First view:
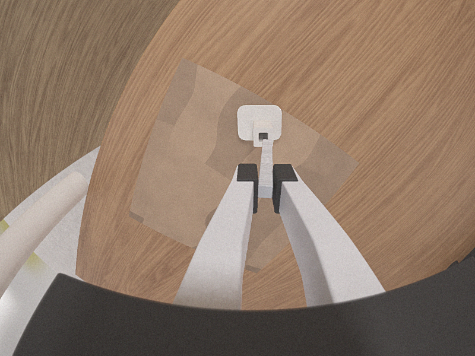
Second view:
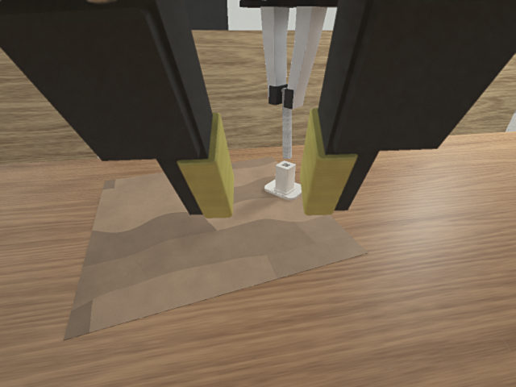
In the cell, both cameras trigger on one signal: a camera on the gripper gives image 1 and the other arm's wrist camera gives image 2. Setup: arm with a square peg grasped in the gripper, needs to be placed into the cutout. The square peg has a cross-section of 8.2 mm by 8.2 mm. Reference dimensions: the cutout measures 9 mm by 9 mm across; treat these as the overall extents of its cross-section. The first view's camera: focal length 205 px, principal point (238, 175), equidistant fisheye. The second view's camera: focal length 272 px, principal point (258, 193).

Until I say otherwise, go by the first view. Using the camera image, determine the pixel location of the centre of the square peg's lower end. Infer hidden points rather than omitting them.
(267, 143)
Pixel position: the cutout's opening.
(263, 137)
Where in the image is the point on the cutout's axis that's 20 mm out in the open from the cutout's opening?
(264, 144)
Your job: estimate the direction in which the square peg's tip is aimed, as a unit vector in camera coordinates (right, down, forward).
[0.14, -0.46, 0.87]
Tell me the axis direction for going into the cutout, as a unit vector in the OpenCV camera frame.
[0.07, -0.47, 0.88]
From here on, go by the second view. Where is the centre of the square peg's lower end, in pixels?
(287, 158)
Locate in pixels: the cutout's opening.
(285, 164)
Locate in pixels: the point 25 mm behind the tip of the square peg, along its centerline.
(287, 138)
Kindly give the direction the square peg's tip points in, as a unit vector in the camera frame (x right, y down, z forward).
[0.06, 0.88, 0.47]
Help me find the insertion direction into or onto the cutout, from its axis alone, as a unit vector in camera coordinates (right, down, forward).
[0.00, 0.86, 0.52]
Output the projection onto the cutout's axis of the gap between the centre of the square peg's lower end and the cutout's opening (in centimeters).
1.1
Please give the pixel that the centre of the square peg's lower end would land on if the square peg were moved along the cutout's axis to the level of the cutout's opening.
(286, 166)
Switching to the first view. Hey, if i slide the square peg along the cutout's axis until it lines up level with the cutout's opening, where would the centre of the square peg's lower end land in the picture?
(266, 139)
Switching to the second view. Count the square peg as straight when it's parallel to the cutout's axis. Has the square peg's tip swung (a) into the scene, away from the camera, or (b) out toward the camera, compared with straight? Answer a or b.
b
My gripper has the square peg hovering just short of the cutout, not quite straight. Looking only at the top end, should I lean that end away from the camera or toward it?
Toward the camera.
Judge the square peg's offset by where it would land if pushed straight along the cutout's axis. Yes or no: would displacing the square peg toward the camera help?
No
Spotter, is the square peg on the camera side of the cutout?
Yes
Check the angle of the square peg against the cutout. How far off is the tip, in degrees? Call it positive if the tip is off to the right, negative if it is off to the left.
+3°
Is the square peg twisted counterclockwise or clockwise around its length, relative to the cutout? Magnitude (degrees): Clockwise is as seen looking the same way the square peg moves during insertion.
Can't tell exactly from this view: somewhere between 11 degrees clockwise and 17 degrees counterclockwise. A closer look or another angle would help.
